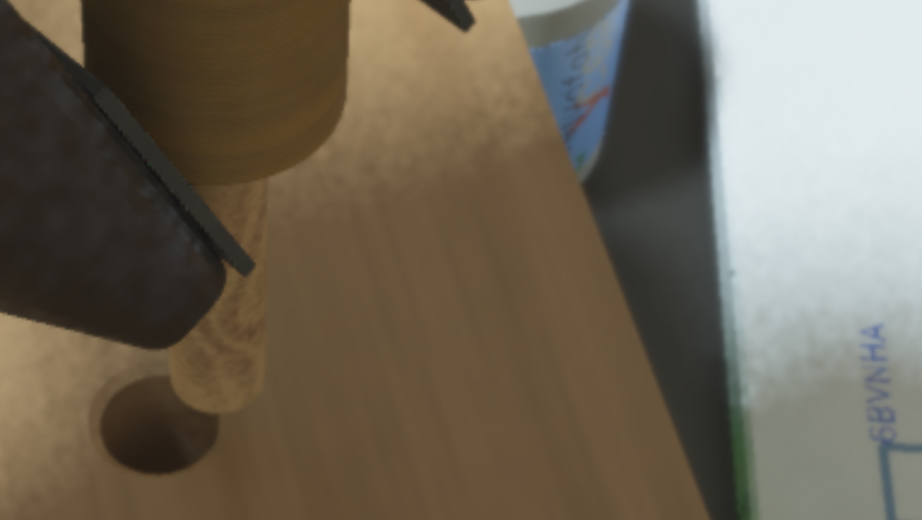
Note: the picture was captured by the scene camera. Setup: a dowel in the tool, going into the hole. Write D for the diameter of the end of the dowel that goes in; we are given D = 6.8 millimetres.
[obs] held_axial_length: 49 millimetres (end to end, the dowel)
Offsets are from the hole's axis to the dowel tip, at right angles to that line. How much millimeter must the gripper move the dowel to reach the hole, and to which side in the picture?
5 mm to the left
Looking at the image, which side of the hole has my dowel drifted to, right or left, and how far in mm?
Right, 5 mm
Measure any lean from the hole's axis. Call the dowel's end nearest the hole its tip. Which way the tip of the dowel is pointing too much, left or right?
It points too much to the left.
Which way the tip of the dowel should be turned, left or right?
It should be turned to the right.
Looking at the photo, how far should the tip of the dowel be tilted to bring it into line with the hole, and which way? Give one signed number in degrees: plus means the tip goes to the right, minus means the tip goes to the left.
3°
